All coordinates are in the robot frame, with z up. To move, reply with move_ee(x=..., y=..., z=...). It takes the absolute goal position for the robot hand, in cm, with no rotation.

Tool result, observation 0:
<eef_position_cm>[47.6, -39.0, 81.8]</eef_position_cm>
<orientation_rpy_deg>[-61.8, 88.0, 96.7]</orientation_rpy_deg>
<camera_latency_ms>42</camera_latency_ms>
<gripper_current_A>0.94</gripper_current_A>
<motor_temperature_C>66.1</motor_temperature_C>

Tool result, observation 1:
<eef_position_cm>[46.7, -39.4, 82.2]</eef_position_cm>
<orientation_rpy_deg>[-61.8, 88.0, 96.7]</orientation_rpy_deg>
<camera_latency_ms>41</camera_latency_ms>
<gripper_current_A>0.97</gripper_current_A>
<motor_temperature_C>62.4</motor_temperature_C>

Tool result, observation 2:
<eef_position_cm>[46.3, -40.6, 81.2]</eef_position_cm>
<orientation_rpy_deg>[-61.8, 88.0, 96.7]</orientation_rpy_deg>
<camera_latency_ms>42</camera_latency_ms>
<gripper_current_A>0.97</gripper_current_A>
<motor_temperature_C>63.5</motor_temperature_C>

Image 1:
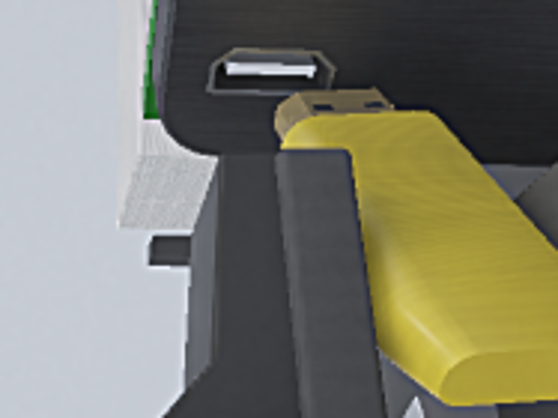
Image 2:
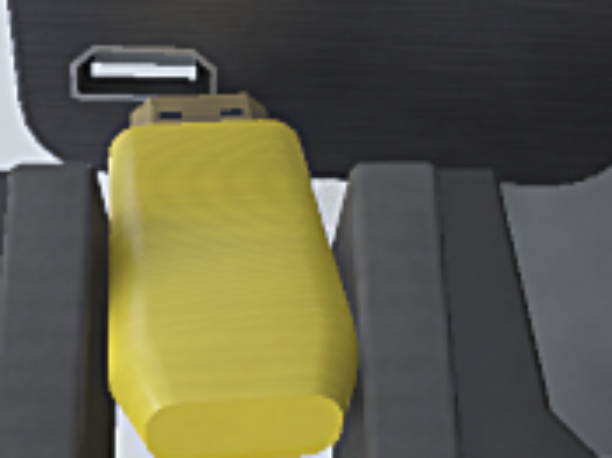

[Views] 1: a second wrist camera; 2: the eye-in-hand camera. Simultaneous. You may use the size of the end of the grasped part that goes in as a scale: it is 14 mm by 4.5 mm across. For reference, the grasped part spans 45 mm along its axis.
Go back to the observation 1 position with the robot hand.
move_ee(x=46.7, y=-39.4, z=82.2)
